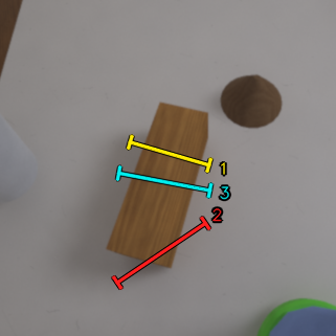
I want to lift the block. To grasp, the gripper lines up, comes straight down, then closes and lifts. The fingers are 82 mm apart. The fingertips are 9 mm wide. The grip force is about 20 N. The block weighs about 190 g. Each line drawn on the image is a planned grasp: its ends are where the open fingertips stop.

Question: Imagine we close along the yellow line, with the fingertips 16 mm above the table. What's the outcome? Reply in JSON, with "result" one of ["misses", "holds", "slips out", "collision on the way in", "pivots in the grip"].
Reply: {"result": "holds"}
